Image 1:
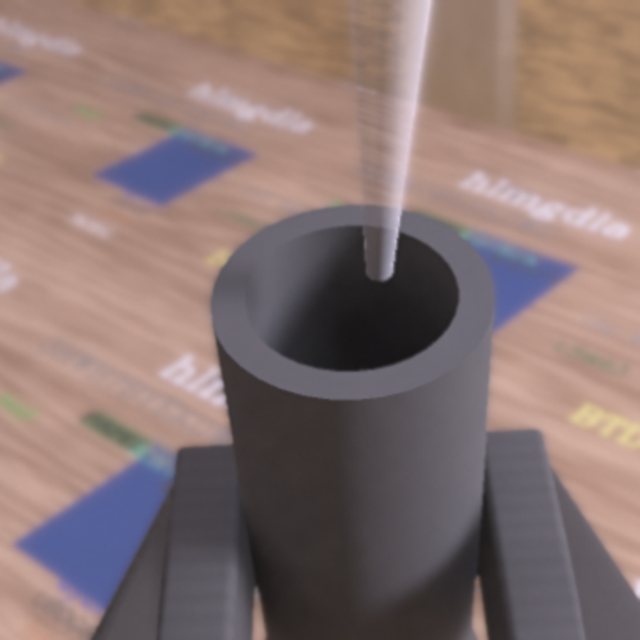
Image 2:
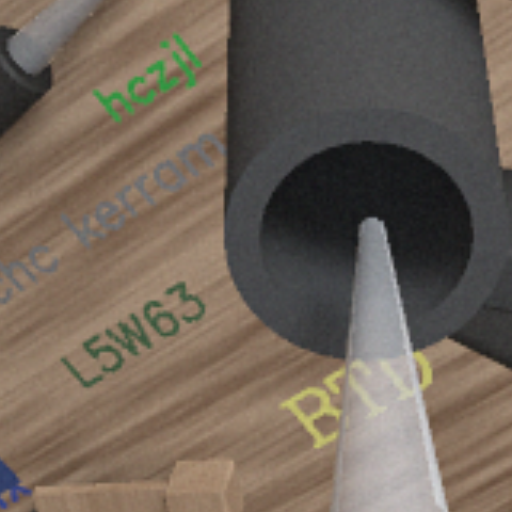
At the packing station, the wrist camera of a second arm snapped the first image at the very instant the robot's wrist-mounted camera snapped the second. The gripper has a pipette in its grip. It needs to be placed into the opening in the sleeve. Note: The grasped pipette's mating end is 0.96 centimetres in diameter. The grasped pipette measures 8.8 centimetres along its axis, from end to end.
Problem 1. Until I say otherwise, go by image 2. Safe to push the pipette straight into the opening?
Not yet. Tilt the pipette's back end 3 deg farther from the camera, pivoting on its tip. Then slide it straight in.
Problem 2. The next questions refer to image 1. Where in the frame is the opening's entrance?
(352, 294)
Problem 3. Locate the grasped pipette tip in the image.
(379, 272)
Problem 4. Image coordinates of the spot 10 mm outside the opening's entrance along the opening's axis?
(346, 190)
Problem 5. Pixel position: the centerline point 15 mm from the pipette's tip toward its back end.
(385, 100)
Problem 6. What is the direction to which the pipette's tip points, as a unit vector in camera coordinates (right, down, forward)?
[-0.01, 0.66, 0.75]
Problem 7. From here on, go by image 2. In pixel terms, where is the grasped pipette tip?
(372, 229)
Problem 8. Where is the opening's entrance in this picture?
(366, 239)
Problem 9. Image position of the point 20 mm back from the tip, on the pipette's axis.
(379, 365)
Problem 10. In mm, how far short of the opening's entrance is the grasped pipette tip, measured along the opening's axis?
2.1 mm
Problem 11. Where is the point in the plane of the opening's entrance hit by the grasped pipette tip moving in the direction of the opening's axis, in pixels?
(371, 214)
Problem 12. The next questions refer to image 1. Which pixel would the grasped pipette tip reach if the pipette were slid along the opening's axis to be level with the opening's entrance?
(379, 293)
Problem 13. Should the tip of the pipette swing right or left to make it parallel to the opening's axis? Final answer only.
right
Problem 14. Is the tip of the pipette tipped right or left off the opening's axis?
left
